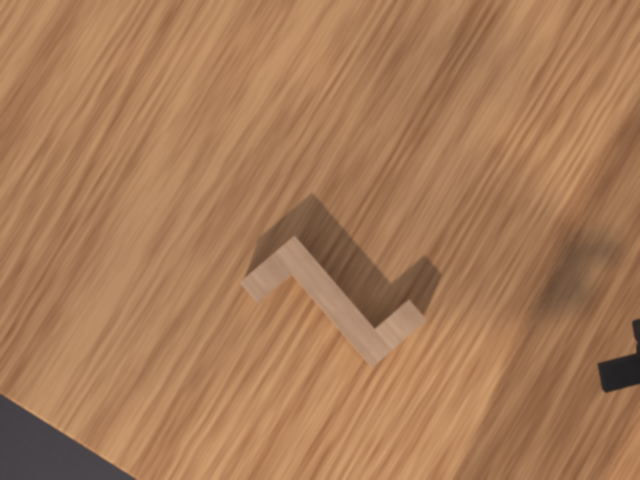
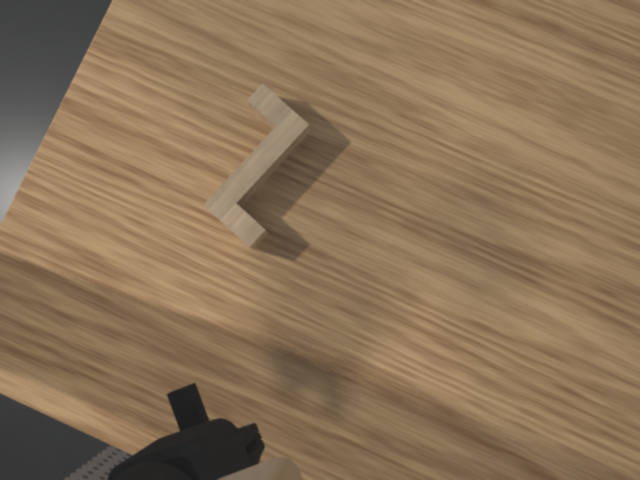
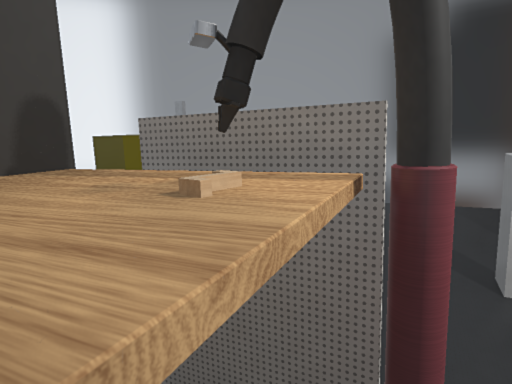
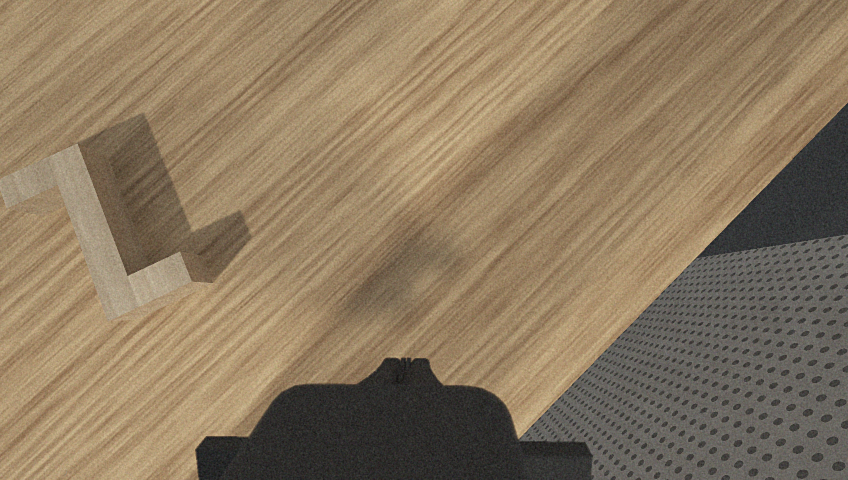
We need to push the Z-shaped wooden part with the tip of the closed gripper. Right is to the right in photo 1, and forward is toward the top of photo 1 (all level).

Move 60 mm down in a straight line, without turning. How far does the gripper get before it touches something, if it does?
All the way
